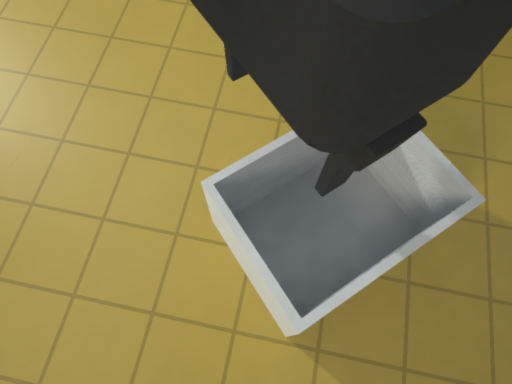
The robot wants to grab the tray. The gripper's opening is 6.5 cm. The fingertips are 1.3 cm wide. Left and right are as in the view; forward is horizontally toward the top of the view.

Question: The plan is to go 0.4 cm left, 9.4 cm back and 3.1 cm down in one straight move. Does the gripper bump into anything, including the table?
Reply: Yes.
